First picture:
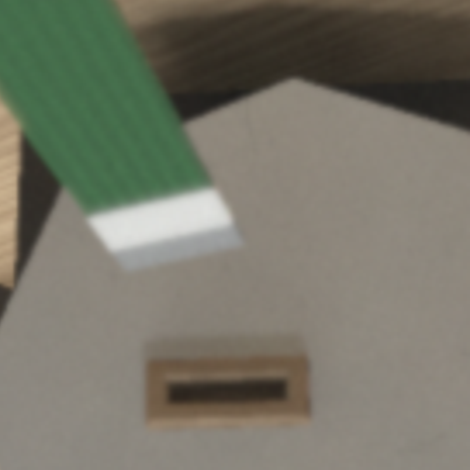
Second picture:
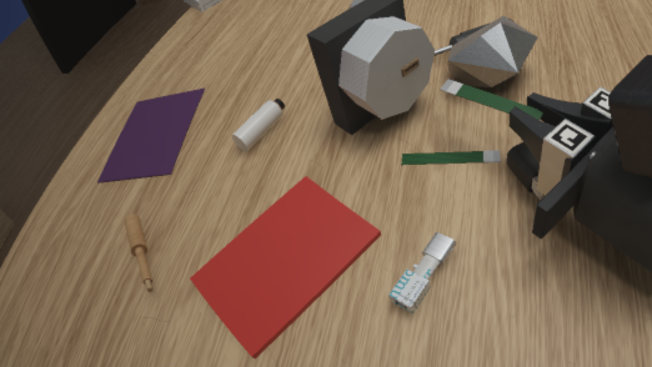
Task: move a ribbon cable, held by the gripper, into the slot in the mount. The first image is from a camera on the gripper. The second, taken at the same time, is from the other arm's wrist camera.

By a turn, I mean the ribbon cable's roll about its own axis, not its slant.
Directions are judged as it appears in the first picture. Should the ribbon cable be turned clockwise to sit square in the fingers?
yes

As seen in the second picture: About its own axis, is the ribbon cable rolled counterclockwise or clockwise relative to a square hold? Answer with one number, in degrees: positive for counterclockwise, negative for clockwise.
7
